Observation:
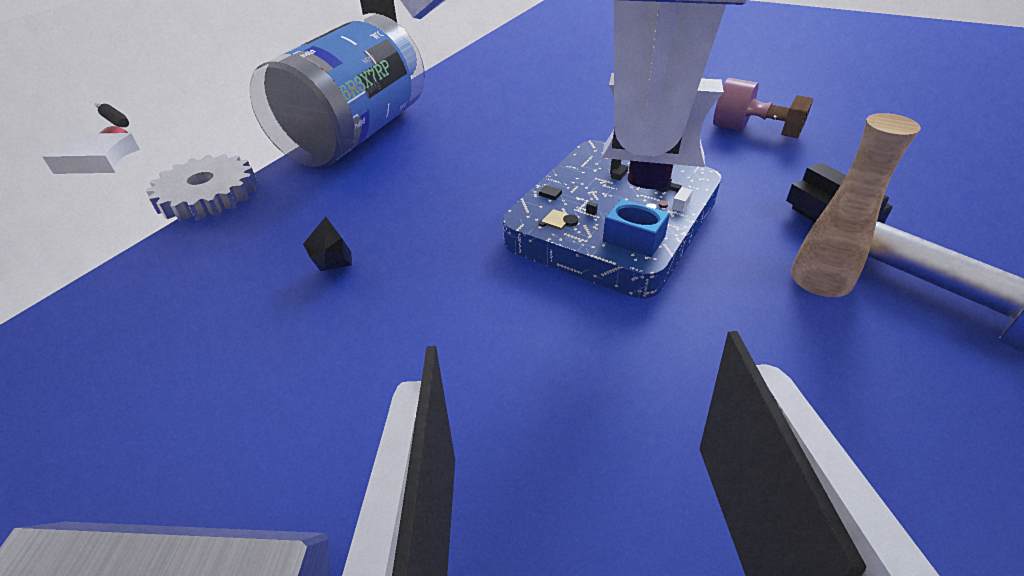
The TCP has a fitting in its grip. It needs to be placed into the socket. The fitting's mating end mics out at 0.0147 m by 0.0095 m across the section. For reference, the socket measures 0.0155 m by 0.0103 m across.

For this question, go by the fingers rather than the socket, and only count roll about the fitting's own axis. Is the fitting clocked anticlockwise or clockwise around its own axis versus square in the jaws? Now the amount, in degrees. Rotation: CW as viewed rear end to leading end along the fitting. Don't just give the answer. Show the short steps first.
Across its leading end, its midline runs from (628, 180) to (668, 184)
Square in the fingers, that would run from (628, 180) to (668, 184)
So it's rolled about 0°
Answer: 0°

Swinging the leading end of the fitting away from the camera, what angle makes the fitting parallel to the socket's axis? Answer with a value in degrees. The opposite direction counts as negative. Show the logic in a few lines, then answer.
If it were straight, the fitting would be seen about 59° from end-on
It's seen about 61° from end-on
Its rear end leans 61 - 59 = 2° further from the camera, so its leading end points nearer to the camera
Answer: 2

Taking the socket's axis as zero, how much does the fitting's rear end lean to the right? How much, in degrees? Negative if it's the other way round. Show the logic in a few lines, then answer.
Leading end at (648, 182)
10 mm back along its center line: (652, 156)
If it were straight, that would be at (652, 157)
The difference has a component of 0.3 px to the right
At about 3.01 px/mm, that's 0.3 / 3.01 = 0.1 mm
Its rear end leans asin(0.1 / 10) = 1° that way, so its leading end points to the left
Answer: 1

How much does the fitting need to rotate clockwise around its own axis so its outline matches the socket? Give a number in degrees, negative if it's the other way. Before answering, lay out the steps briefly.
Across its leading end, its midline runs from (628, 180) to (668, 184)
Matched to the socket, that would run from (630, 177) to (666, 187)
So it's rolled about 19° anticlockwise
Answer: 19

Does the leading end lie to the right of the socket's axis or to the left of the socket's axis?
right

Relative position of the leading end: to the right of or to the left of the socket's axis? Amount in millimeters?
right, 1.9 mm

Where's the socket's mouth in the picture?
(637, 214)

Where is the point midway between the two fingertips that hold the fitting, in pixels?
(645, 143)

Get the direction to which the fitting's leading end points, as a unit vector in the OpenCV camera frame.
[0.02, 0.76, 0.65]

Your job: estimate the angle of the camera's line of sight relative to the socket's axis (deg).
56°

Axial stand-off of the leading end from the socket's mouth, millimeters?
14.4 mm

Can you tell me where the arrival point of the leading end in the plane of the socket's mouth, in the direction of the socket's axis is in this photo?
(642, 216)

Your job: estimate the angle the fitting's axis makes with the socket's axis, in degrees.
2°
